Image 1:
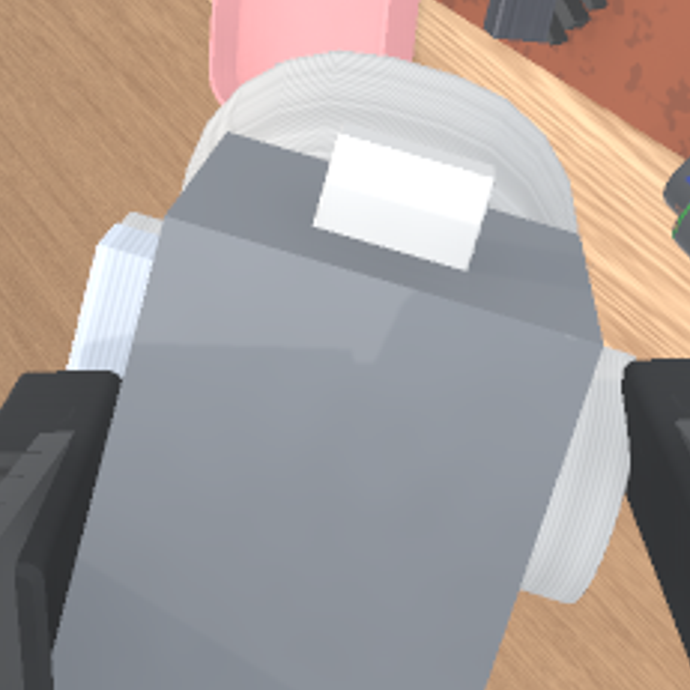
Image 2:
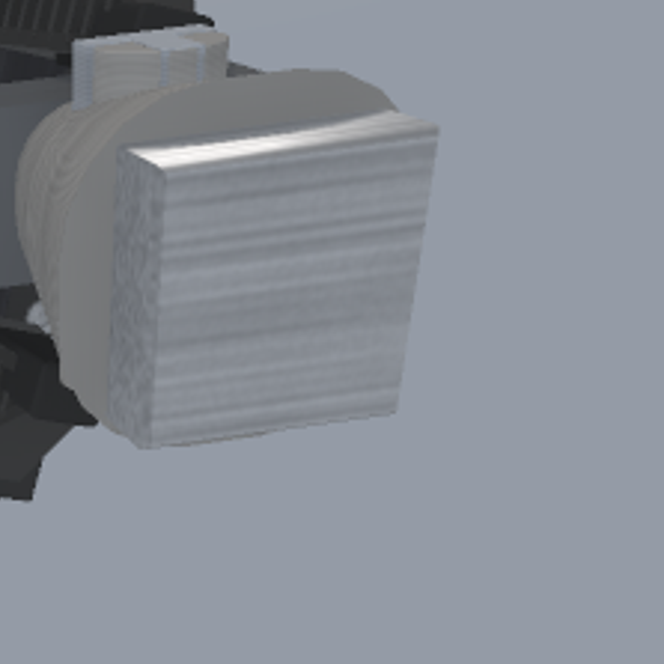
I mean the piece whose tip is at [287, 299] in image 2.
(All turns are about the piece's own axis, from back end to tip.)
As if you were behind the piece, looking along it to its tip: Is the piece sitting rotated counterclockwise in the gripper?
No
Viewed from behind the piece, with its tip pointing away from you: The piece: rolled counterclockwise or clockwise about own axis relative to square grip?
Clockwise
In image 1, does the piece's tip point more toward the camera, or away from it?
Away
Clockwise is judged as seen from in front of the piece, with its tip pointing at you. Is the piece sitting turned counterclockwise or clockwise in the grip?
Counterclockwise
